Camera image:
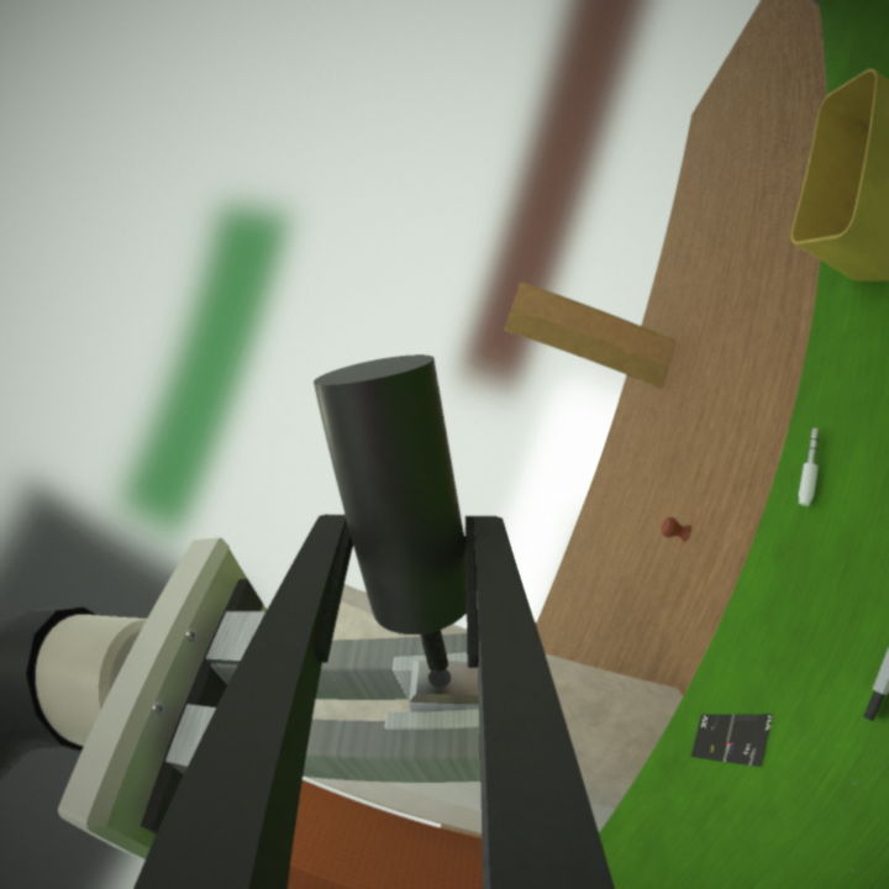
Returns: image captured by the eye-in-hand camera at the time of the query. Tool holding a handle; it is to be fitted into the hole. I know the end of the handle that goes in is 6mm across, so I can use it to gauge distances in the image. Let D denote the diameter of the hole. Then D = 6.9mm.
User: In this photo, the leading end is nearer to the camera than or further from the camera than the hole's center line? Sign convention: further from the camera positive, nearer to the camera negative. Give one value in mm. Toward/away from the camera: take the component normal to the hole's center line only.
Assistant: 0
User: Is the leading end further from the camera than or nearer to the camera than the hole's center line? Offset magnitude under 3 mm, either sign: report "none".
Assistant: none
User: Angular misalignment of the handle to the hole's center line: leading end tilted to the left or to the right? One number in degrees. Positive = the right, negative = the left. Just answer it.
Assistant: 8
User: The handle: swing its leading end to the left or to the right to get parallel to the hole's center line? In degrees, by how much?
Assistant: Left, 8°
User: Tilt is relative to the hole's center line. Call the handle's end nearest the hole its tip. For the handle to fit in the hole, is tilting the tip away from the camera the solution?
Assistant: Yes
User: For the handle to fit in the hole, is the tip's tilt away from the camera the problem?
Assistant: No
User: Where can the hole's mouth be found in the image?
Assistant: (439,677)
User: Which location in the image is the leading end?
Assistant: (438,665)
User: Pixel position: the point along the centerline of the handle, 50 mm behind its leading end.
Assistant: (402,511)
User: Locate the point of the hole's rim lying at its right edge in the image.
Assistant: (451,677)
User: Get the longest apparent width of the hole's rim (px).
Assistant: 23 px
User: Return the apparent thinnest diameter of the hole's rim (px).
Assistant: 19 px
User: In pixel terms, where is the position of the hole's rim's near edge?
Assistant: (440,687)
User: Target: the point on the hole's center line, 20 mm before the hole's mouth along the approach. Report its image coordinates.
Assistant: (438,638)
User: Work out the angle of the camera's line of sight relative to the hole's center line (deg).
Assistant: 31°
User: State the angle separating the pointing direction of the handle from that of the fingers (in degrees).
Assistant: 102°
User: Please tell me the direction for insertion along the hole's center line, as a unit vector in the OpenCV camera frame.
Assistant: [0.00, 0.84, 0.54]
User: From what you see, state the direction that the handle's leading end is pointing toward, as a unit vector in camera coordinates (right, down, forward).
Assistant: [0.15, 0.92, 0.35]
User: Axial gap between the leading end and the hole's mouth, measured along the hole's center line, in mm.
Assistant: 7 mm
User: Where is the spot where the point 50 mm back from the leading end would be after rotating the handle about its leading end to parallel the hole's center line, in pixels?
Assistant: (433,536)
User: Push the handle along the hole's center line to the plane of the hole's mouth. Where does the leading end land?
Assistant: (439,678)
